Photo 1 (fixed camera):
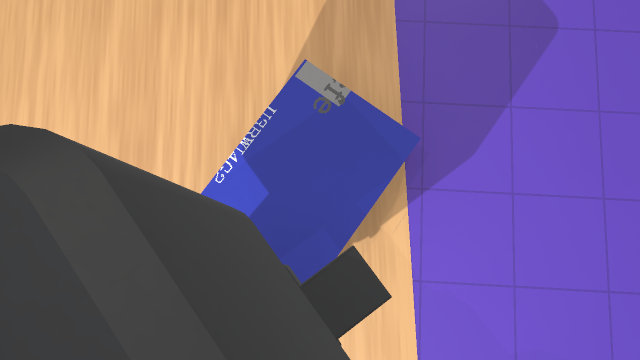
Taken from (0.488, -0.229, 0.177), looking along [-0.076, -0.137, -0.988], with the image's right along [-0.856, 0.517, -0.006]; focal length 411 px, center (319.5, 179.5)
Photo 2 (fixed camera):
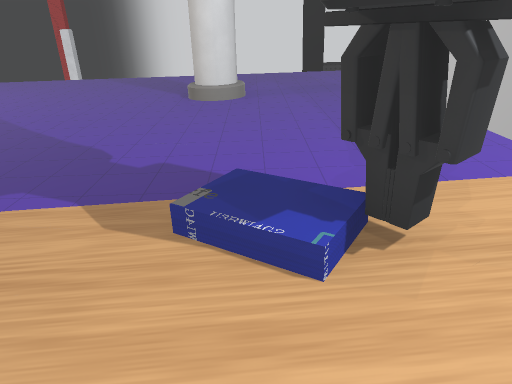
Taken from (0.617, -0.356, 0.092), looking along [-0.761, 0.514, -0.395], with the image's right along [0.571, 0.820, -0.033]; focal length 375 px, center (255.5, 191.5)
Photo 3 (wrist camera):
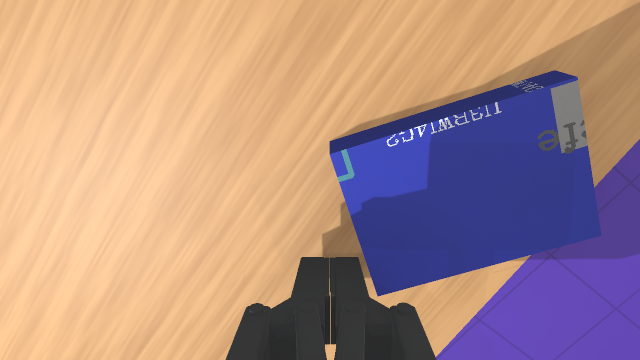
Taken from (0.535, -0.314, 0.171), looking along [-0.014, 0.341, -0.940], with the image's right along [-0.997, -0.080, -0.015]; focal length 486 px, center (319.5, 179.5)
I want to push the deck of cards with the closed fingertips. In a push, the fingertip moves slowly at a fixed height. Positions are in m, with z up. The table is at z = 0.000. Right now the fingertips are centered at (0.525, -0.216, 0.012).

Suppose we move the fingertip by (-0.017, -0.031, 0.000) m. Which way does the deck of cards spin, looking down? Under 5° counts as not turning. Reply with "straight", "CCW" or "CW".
CW

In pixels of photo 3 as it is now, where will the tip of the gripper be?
(385, 207)

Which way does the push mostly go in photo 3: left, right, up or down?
up

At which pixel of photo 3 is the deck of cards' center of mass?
(462, 187)

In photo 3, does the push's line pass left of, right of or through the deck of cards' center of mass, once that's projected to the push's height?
Left of it
